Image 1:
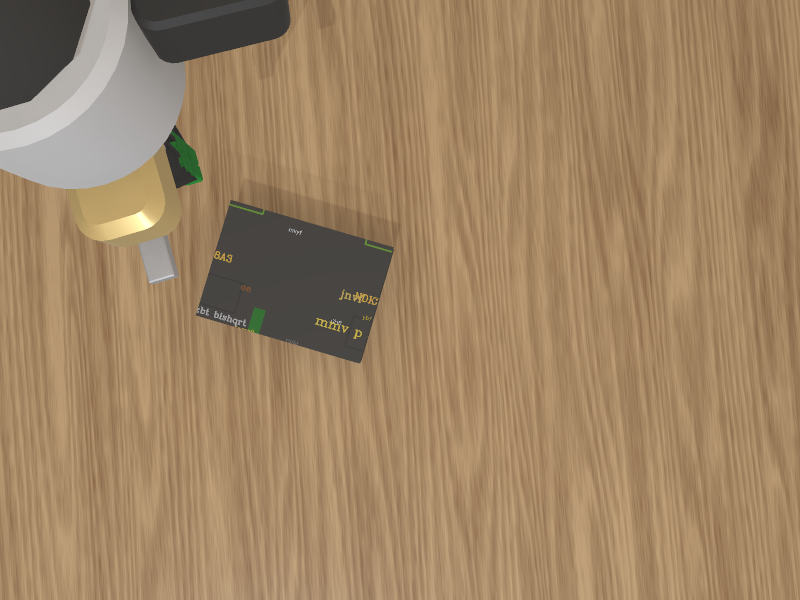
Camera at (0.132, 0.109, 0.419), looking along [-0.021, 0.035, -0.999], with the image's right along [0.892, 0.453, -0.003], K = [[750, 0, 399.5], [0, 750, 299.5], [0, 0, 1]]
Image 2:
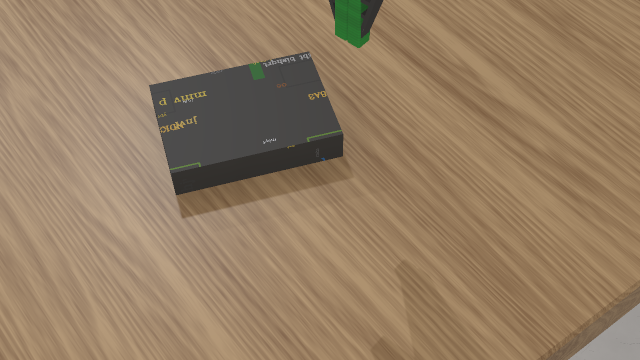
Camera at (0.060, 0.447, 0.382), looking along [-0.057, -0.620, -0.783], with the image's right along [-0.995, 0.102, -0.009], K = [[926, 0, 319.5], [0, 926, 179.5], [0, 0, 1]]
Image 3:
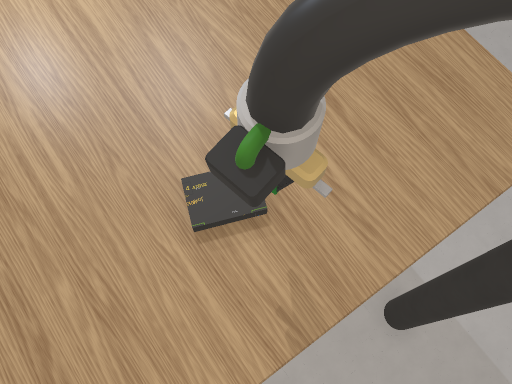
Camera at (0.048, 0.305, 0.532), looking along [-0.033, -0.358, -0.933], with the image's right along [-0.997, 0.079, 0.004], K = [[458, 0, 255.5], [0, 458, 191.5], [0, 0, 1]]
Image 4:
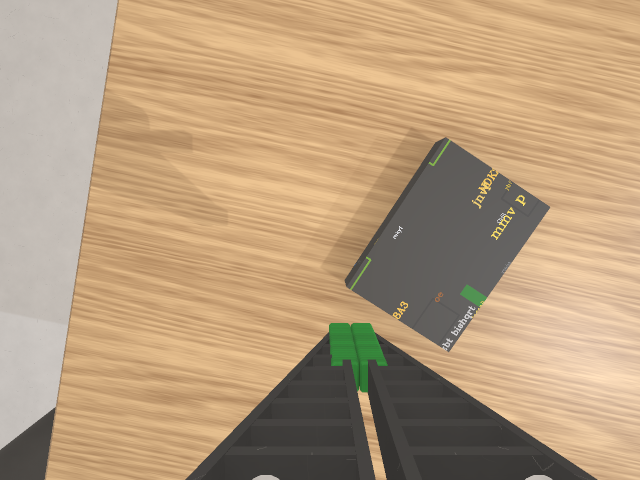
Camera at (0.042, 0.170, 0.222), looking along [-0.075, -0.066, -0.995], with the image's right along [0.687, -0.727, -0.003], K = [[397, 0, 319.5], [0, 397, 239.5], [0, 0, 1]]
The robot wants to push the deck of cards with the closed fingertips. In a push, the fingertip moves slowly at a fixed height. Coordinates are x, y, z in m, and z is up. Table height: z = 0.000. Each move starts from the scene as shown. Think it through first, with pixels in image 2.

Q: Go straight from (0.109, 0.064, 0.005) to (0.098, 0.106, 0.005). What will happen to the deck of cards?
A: Center of mass: (245, 120)
Path: (172, 76) to (192, 129)
Looking along the push, its line passes 0.028 m right of the center of mass.
Pushing on the right turns it counterclockwise.
Answer: It slides, and turns counterclockwise by about 30° (seen from above).

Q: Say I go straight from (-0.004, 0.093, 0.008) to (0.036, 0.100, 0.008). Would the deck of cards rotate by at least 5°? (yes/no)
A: Center of mass: (245, 120)
Path: (374, 92) to (305, 108)
The line of the push goes through the center of mass.
That leaves almost no lever to turn it.
Answer: no

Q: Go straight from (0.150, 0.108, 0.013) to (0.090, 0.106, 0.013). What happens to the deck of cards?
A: Center of mass: (245, 120)
Path: (93, 130) to (205, 117)
Looking along the push, its line passes 0.001 m left of the center of mass.
That leaves almost no lever to turn it.
Answer: It slides along with almost no turn.
